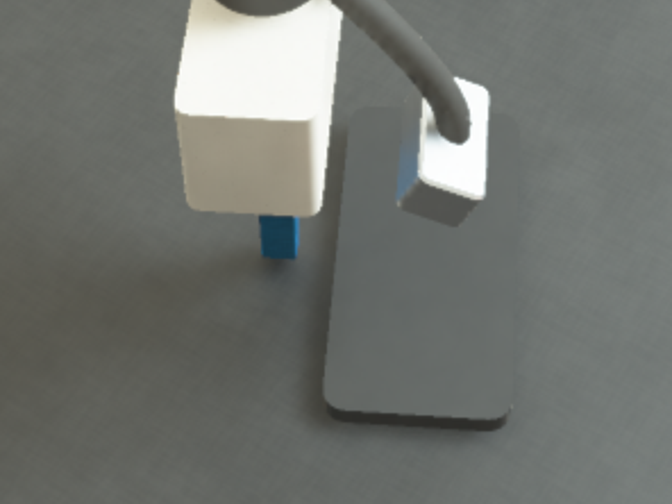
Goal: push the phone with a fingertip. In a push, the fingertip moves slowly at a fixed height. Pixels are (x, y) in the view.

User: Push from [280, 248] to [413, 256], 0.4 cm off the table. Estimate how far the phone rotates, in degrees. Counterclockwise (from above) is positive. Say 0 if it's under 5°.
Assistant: 0

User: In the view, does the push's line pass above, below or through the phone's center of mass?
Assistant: Through it

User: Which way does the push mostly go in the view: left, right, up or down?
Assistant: right
